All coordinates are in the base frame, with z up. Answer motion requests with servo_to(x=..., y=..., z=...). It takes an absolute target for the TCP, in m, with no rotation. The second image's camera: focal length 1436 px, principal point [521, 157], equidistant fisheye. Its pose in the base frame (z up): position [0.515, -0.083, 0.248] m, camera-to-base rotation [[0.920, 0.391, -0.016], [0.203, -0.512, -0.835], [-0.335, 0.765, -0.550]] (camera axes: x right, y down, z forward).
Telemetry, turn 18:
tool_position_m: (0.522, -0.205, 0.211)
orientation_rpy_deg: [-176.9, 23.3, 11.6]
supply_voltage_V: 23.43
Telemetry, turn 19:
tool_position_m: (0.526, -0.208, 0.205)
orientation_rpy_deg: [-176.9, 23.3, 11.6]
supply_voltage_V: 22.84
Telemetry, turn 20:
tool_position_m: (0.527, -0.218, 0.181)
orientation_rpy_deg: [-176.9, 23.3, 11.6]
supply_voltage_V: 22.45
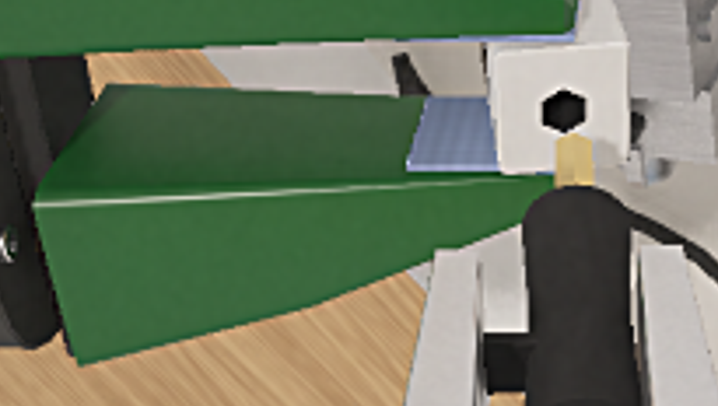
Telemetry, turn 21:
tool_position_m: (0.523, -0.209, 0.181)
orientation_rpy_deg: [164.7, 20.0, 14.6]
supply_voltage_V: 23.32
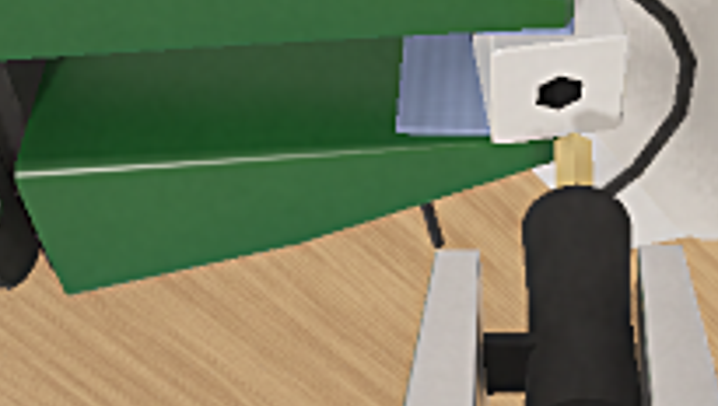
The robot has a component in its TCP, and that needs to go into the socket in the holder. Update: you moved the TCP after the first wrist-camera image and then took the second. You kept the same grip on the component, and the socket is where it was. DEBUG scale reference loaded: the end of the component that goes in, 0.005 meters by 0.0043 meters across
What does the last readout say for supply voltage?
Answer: 23.32 V

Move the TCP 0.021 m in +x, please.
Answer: servo_to(x=0.544, y=-0.209, z=0.181)
